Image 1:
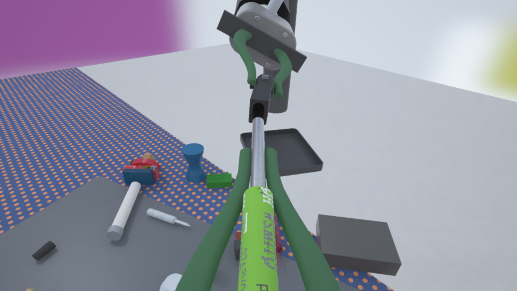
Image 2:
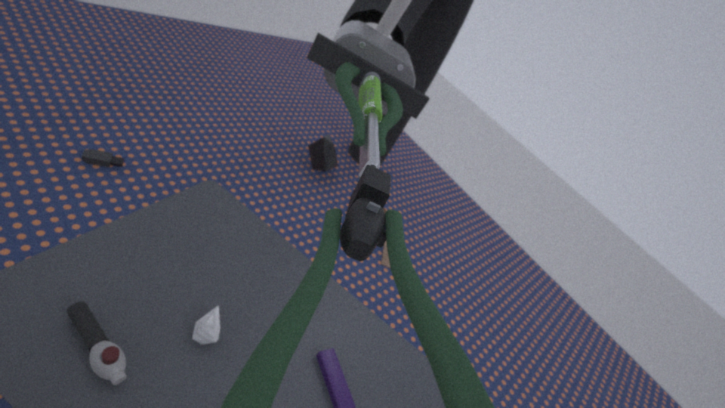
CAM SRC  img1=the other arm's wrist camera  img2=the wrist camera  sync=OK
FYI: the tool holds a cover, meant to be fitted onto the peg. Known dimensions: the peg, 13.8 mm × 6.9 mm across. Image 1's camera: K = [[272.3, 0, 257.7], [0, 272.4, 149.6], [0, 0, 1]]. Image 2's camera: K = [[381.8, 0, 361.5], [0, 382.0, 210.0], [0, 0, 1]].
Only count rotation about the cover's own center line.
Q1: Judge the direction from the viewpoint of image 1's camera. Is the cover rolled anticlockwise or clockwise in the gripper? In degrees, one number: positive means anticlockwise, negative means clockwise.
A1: 23
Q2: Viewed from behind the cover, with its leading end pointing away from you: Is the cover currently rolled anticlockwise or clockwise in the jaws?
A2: clockwise
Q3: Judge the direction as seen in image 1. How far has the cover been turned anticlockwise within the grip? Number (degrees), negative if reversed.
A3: 23
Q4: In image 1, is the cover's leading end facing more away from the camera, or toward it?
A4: toward
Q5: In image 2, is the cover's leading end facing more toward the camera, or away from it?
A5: away
